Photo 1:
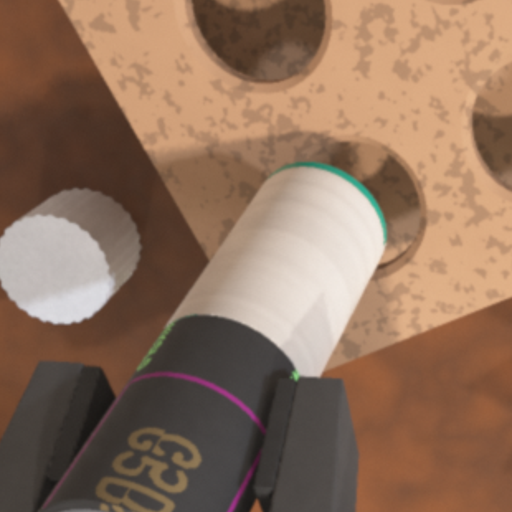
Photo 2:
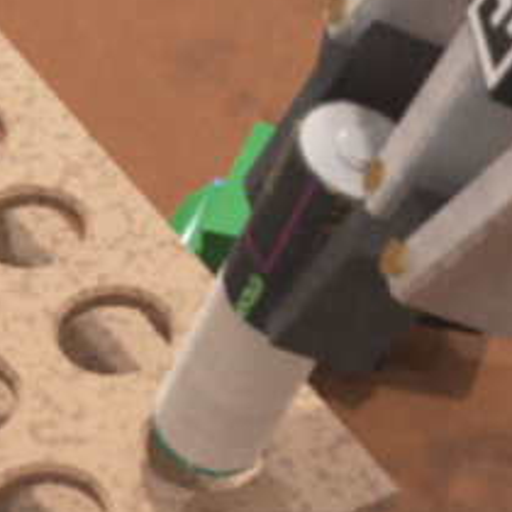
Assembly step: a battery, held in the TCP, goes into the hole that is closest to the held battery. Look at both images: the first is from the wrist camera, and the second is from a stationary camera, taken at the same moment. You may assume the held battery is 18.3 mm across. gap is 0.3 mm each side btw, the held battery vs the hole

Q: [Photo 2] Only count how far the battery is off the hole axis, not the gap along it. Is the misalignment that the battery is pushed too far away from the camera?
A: No
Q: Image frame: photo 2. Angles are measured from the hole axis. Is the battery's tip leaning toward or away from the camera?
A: It's leaning away from the camera.
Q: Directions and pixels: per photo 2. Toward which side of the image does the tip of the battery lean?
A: Left
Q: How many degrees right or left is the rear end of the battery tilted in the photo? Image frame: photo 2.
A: 17° right.
